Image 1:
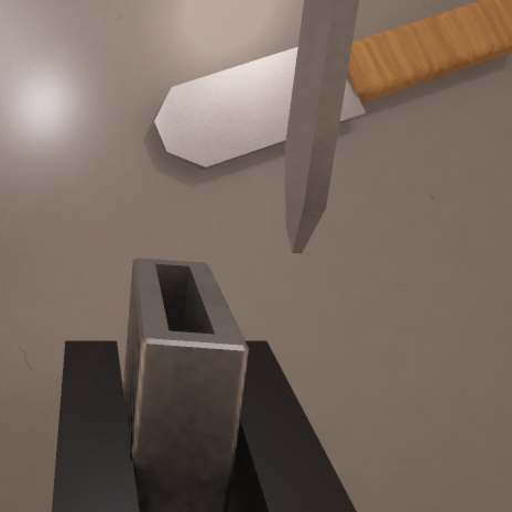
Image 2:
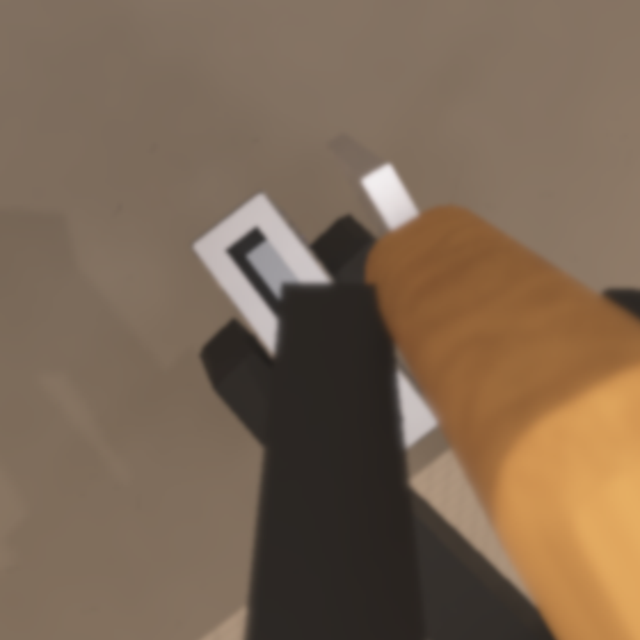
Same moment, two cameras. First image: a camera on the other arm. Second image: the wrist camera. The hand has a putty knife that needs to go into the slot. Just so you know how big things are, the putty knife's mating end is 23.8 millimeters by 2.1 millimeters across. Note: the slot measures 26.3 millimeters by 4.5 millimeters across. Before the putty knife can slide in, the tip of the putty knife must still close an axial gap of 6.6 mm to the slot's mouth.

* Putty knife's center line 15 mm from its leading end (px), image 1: (311, 112)

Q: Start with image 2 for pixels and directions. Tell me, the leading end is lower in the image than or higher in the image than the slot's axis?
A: Higher
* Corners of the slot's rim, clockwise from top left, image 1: (155, 263), (189, 266), (215, 334), (168, 330)
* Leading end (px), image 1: (293, 238)

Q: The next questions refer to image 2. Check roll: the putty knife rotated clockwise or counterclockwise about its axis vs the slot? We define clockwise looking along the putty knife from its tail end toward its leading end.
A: Clockwise

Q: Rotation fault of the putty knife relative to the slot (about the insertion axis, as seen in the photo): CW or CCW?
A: CW
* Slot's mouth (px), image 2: (313, 333)
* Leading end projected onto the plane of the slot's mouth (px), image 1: (286, 292)

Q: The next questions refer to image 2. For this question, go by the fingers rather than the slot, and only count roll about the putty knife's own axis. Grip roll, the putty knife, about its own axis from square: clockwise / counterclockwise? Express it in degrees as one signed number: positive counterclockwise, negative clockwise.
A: +32
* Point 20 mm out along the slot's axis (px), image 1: (197, 120)
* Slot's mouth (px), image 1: (180, 293)
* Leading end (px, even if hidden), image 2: (387, 231)
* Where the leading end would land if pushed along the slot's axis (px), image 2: (386, 233)
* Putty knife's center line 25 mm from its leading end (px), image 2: (414, 263)
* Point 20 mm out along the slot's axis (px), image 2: (308, 340)

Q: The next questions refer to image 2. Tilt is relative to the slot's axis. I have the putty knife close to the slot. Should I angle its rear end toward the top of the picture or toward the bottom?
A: Top

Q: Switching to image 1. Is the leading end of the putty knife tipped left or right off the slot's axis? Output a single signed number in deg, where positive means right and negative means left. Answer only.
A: 0
